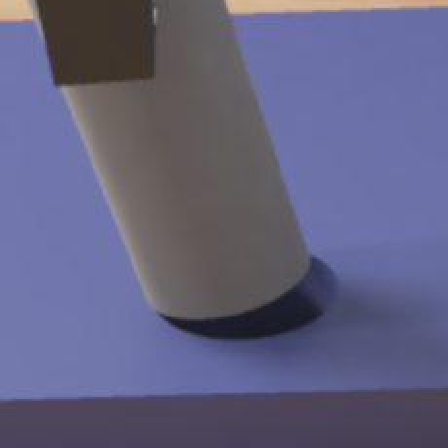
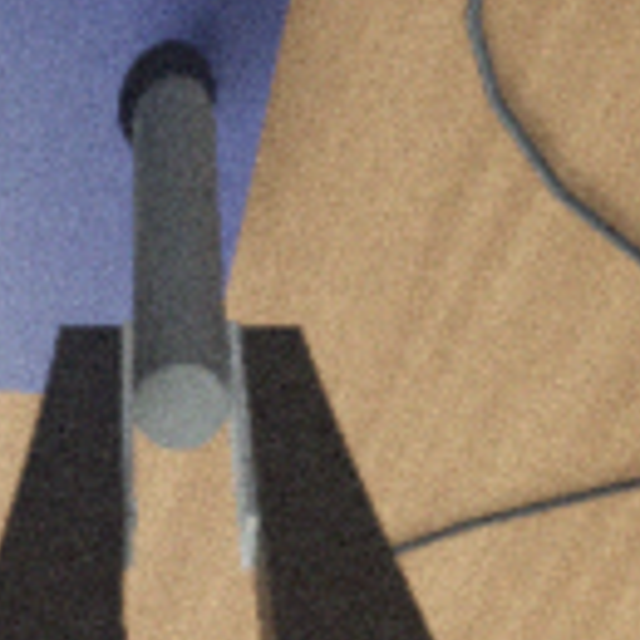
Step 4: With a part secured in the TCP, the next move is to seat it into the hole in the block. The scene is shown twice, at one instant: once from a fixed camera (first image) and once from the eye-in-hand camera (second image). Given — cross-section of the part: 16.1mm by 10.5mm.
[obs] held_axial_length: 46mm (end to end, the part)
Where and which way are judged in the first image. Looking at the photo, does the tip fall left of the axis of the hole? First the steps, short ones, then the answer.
Tip at [228, 278], hole at [246, 291]
Gap along the axis ≈ 2.9 mm
Pushed straight in, it lands at [232, 299]
Its miss has a component of 15.0 px left
Scale that way ≈ 10.43 px/mm
Offset = 15.0 / 10.43 = 1.4 mm
Answer: Yes

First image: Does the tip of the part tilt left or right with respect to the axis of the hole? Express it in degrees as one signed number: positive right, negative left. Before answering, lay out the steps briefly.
Tip at [228, 278]
20 mm back along its center line: [173, 126]
If it were straight, that would be at [204, 122]
The difference has a component of 31.0 px left
At about 11.22 px/mm, that's 31.0 / 11.22 = 2.8 mm
Its tail end leans asin(2.8 / 20) = 8° that way, so its tip points right
Answer: 8

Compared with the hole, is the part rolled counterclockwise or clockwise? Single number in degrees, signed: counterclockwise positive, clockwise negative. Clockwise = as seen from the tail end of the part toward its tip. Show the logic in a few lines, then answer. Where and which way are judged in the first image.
Across its tip, its midline runs from [152, 295] to [305, 262]
Matched to the hole, that would run from [152, 288] to [305, 268]
So it's rolled about 6° counterclockwise
Answer: 6

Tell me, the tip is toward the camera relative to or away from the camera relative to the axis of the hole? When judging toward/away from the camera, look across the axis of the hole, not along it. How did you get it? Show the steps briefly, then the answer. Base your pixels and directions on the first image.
The first image: tip at [228, 278], hole at [246, 291]
The second image: tip at [173, 124], hole at [166, 103]
Let g be the gap along the axis, d the offset away from the first image's camera, and s the offset to the right in the first image
s ≈ -1.4 mm
In the first image it looks 1.5 mm out along the axis: 0.7 g + 0.71 d = 1.5
In the second image it looks 0.8 mm across the axis (right is positive): -1.0 d - 0.01 s = 0.8
Solving: g = 2.9 mm, d = -0.8 mm
Answer: Toward

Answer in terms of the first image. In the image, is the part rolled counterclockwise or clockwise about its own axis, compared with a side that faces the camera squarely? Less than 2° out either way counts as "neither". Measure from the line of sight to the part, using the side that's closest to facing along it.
Clockwise
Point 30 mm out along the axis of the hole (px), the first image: [209, 54]
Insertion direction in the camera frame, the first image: [0.04, 0.79, 0.62]
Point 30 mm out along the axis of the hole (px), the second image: [174, 247]
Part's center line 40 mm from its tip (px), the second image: [180, 366]
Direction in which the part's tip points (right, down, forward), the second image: [0.01, -0.79, 0.62]
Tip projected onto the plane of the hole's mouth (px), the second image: [173, 112]
